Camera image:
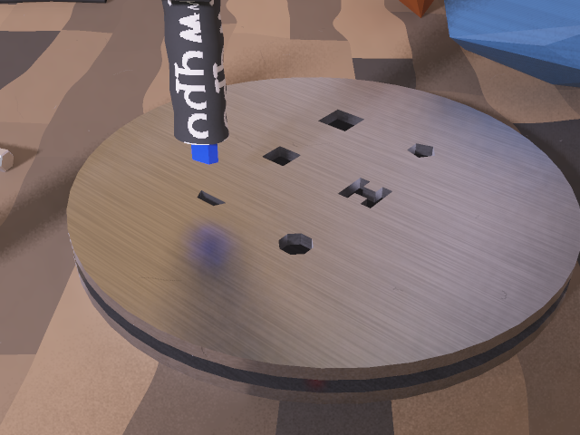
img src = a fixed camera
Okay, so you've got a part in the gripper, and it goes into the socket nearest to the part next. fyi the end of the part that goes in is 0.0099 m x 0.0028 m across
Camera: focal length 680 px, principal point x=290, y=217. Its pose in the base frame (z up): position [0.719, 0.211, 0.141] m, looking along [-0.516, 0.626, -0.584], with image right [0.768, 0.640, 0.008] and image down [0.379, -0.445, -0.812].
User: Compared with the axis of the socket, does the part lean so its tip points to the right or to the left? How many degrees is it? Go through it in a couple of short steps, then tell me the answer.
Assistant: Tip at x=203, y=160
30 mm back along its center line: x=196, y=70
If it were straight, that would be at x=196, y=73
The difference has a component of 0.0 px to the left
At about 3.38 px/mm, that's 0.0 / 3.38 = 0.0 mm
Its tail end leans asin(0.0 / 30) = 0° that way
Answer: 0°
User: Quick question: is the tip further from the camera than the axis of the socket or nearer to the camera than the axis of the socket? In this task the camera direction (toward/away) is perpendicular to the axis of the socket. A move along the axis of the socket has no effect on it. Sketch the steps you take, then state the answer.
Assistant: Tip at x=203, y=160, socket at x=209, y=199
Gap along the axis ≈ 14.1 mm
Pushed straight in, it lands at x=206, y=196
Its miss has a component of 2.5 px further from the camera
Scale that way ≈ 1.67 px/mm
Offset = 2.5 / 1.67 = 1.5 mm
Answer: Further
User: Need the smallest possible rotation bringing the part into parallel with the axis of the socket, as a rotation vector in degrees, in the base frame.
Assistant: [4, 4, 0]
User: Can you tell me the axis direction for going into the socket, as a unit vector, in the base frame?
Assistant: [0.00, 0.00, -1.00]
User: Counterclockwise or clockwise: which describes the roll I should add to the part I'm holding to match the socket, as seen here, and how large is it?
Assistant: Clockwise, 7°.
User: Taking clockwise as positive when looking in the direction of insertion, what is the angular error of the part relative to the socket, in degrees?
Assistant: -7°
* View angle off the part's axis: 64°
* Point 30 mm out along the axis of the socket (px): x=203, y=118
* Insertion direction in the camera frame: [-0.01, 0.81, 0.58]
